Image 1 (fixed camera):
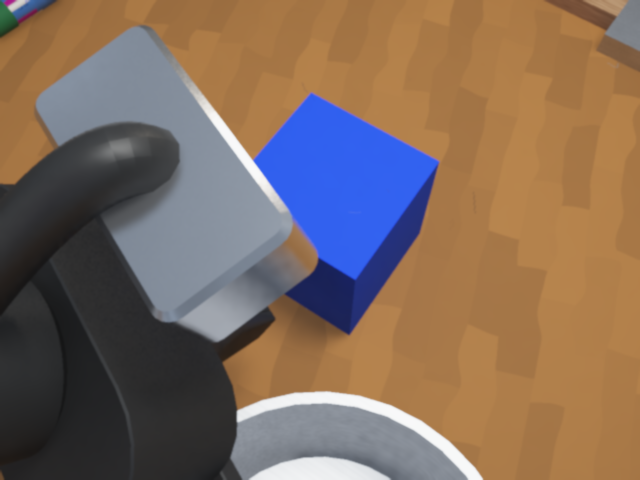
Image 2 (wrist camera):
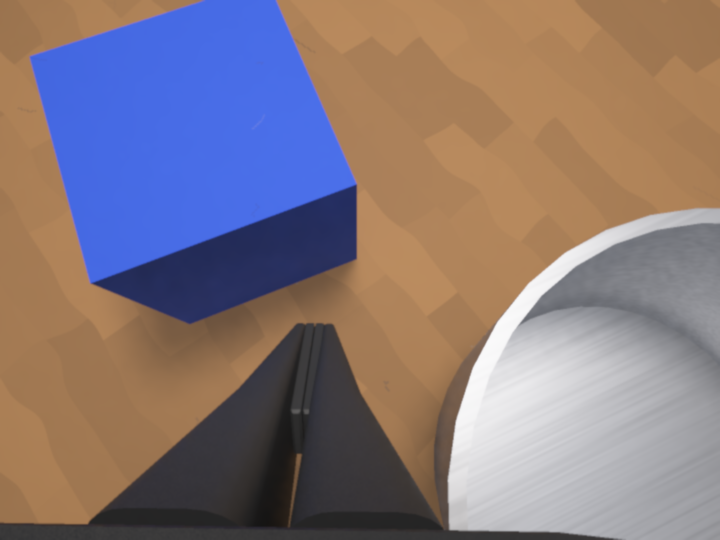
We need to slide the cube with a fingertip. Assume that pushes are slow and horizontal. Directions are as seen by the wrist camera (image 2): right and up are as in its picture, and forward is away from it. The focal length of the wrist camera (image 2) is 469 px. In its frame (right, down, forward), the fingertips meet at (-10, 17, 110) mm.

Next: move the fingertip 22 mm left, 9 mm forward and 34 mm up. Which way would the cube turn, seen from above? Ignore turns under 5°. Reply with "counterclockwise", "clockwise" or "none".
none

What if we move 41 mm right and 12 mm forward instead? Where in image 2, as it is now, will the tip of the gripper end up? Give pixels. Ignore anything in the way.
(480, 335)

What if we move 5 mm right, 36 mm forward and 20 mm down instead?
(341, 389)

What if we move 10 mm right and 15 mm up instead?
(359, 279)

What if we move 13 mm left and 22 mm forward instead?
(278, 330)

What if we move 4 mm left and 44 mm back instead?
(255, 390)
